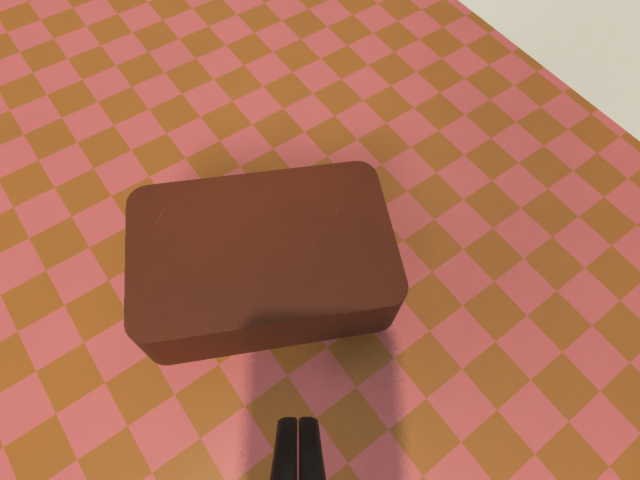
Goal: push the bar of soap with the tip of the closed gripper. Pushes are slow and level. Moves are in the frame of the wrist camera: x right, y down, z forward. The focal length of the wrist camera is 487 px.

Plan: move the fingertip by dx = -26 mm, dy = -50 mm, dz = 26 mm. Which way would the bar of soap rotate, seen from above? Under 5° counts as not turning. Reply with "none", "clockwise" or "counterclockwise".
clockwise

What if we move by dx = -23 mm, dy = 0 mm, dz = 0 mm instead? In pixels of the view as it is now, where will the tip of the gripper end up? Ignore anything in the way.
(206, 423)

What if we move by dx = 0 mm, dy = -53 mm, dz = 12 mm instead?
(299, 214)

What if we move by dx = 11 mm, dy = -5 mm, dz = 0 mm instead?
(341, 403)

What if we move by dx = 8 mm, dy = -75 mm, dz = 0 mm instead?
(329, 122)
